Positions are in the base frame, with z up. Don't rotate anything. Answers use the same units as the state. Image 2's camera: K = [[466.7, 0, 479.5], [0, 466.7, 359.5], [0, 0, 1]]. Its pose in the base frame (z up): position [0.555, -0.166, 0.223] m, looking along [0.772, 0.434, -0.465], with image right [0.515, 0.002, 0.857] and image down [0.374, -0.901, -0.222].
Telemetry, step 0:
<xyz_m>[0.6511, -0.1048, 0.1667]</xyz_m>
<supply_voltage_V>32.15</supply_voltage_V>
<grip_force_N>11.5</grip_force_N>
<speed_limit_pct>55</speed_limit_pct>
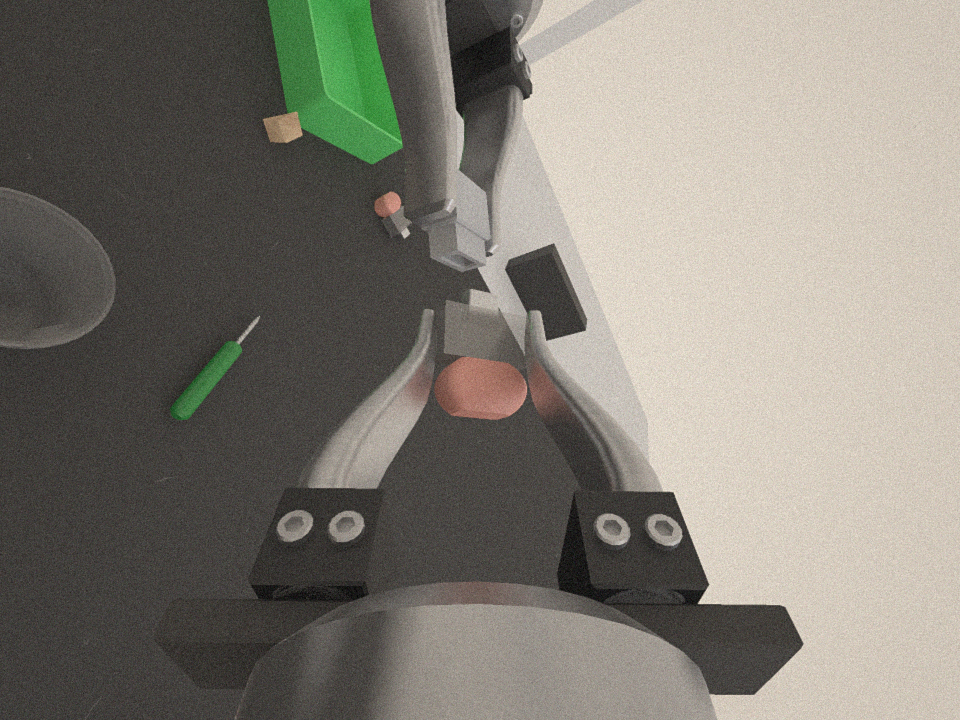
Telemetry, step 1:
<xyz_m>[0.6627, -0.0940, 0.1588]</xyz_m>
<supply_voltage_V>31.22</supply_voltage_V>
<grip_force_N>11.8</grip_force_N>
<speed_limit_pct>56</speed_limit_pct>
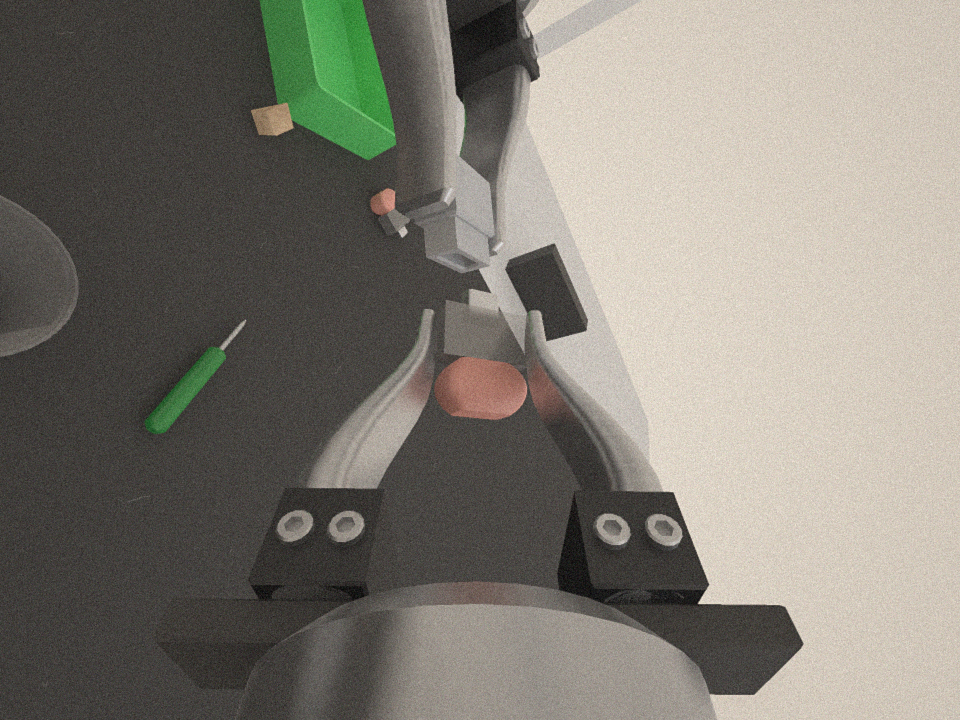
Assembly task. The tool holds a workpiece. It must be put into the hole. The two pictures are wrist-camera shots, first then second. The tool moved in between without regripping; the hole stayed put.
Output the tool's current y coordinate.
-0.0940
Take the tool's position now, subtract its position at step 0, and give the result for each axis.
[0.0116, 0.0108, -0.0079]
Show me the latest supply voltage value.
31.22 V
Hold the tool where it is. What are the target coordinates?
[0.6627, -0.0940, 0.1588]
